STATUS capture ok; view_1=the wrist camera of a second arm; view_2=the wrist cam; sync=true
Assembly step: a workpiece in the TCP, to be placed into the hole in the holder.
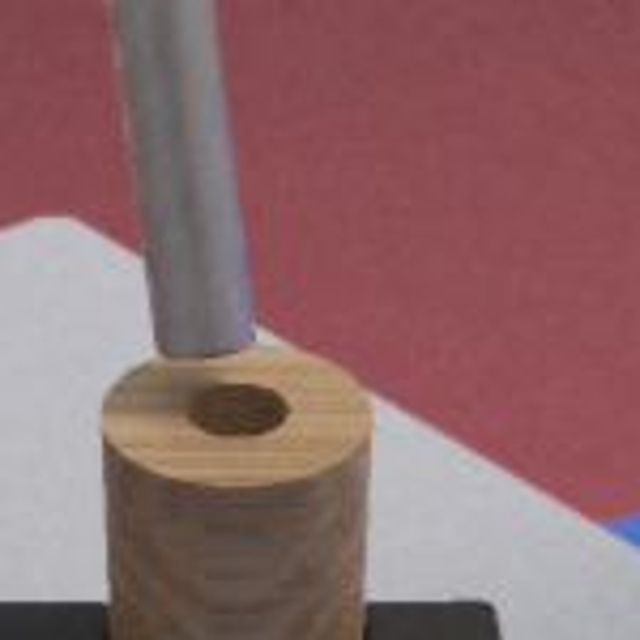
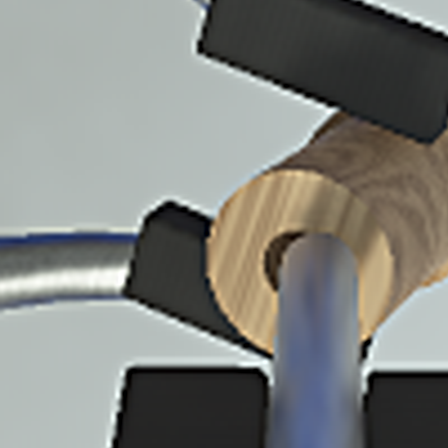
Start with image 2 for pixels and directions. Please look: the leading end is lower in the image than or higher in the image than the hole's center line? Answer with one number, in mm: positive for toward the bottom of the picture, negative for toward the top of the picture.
-1.2

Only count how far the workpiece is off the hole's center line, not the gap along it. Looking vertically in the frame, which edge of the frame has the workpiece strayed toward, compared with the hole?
The top edge

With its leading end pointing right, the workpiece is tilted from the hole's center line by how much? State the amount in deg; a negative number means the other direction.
-20

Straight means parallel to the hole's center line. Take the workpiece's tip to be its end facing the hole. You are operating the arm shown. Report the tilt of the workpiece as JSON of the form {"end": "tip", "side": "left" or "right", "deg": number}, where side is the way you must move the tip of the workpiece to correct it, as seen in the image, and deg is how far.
{"end": "tip", "side": "right", "deg": 20}
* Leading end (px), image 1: [206, 350]
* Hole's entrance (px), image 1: [236, 409]
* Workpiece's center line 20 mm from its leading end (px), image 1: [170, 76]
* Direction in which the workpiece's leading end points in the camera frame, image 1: [0.12, 0.97, 0.19]
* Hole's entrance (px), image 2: [298, 266]
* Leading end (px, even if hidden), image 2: [318, 267]
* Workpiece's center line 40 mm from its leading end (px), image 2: [315, 410]
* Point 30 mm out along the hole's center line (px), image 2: [173, 364]
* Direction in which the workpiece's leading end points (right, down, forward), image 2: [-0.02, -0.18, 0.98]
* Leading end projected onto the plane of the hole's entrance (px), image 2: [330, 258]
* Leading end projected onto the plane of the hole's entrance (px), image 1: [207, 389]
